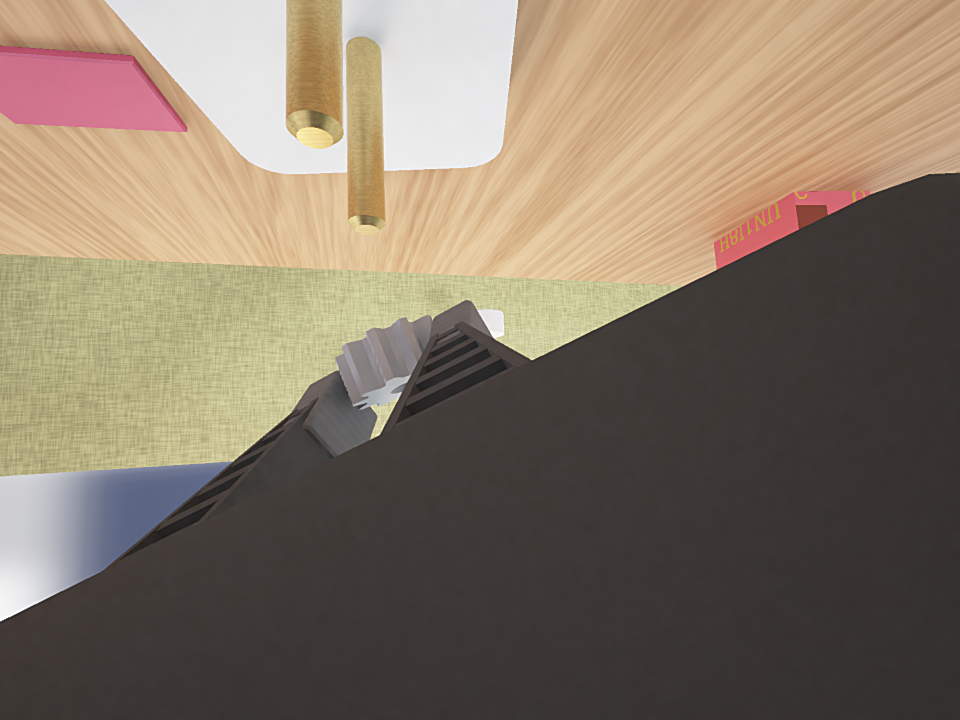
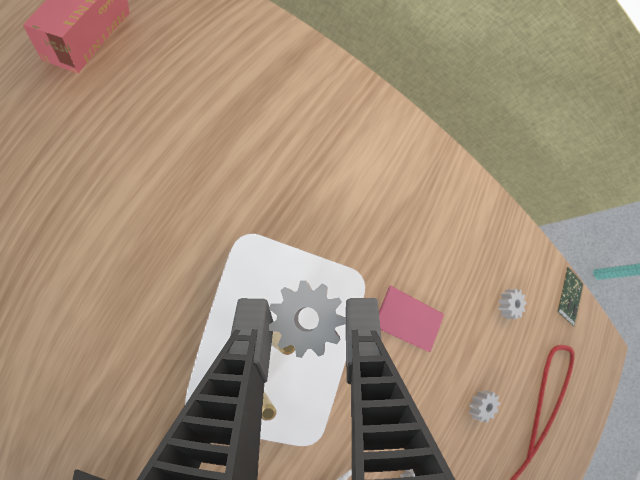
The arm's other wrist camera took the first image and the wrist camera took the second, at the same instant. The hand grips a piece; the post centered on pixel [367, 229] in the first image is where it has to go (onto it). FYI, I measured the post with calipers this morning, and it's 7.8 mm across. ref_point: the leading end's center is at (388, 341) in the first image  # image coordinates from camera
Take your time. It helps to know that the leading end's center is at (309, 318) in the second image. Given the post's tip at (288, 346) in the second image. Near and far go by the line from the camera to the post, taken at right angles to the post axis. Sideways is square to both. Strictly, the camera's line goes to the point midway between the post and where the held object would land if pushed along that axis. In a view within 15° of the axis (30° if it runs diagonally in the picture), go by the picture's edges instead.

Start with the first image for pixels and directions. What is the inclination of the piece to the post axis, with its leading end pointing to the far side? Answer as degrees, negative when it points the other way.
9

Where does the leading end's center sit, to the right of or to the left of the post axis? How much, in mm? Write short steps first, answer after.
Leading end at (388, 341), post at (367, 229)
Gap along the axis ≈ 21.7 mm
Pushed straight on, it lands at (386, 253)
Its miss has a component of 19.0 px right
Scale that way ≈ 4.53 px/mm
Offset = 19.0 / 4.53 = 4.2 mm
Answer: 4.2 mm right

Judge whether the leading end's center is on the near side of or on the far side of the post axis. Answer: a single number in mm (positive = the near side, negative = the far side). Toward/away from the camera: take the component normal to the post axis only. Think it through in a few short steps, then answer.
The first image: leading end at (388, 341), post at (367, 229)
The second image: leading end at (309, 318), post at (288, 346)
Let g be the gap along the axis, d the offset away from the first image's camera, and s the offset to the right in the first image
s ≈ 4.2 mm
In the first image it looks 25.0 mm out along the axis: 0.91 g + 0.4 d - 0.01 s = 25.0
In the second image it looks -12.5 mm across the axis (down is positive): -1.0 d + 0.07 s = -12.5
Solving: g = 21.9 mm, d = 12.8 mm
Answer: -12.8

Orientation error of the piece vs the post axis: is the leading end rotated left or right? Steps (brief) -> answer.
Leading end at (388, 341)
10 mm back along its center line: (404, 380)
If it were straight, that would be at (389, 384)
The difference has a component of 14.7 px right
At about 4.37 px/mm, that's 14.7 / 4.37 = 3.4 mm
Its tail end leans asin(3.4 / 10) = 20° that way, so its leading end points left
Answer: left

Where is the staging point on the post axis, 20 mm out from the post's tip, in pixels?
(368, 322)

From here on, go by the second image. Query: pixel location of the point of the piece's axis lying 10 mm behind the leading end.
(306, 319)

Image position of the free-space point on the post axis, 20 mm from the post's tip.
(301, 354)

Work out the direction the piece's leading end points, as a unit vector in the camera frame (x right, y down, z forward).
[0.05, 0.19, 0.98]

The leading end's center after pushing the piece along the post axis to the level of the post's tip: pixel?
(294, 314)
